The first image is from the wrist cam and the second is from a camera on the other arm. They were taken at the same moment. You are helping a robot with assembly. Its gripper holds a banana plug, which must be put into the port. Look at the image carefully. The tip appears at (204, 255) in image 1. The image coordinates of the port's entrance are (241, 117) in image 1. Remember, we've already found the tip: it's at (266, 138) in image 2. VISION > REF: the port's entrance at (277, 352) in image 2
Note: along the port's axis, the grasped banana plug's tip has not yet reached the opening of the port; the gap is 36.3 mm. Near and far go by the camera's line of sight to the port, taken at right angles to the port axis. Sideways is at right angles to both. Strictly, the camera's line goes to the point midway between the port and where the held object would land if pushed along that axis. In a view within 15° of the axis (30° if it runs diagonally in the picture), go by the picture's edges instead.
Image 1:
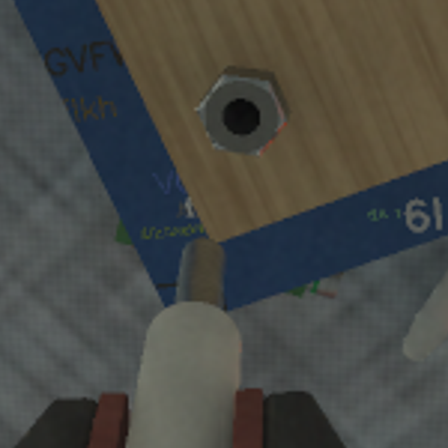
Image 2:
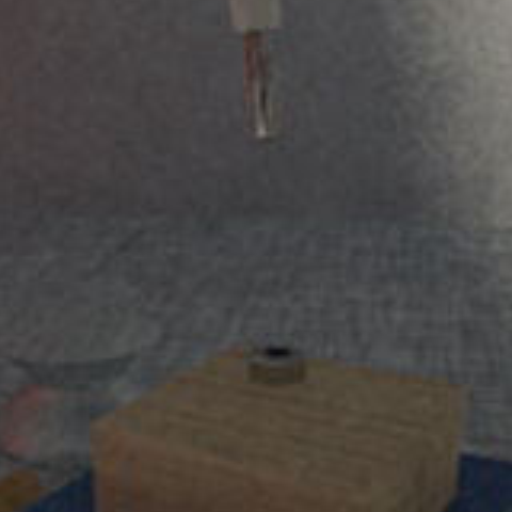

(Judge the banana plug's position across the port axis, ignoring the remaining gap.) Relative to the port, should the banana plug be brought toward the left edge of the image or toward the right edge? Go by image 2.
It should be brought toward the right edge.
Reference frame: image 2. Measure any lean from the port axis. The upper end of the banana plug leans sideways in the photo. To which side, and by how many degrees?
Left, 4.5°
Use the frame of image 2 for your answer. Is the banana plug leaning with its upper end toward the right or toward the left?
Its upper end is leaning toward the left.
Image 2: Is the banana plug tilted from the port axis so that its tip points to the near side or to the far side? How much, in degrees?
Far side, 4.7°
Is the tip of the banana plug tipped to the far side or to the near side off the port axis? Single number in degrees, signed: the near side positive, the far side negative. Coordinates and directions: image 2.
-4.7
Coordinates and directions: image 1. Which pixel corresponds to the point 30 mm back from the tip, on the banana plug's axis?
(184, 420)
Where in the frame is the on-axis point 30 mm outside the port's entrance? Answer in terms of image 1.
(198, 214)
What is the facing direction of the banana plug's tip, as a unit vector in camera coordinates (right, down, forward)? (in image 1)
[0.00, -0.41, 0.91]
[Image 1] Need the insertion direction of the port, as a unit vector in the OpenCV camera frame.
[0.12, -0.42, 0.90]
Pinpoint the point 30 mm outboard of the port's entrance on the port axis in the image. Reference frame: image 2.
(278, 177)
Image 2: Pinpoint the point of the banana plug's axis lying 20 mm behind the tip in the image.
(255, 15)
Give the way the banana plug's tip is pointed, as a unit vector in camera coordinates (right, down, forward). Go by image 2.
[0.10, 0.95, 0.31]
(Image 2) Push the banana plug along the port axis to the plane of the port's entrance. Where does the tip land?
(265, 352)
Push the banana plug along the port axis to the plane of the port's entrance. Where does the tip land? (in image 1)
(254, 128)
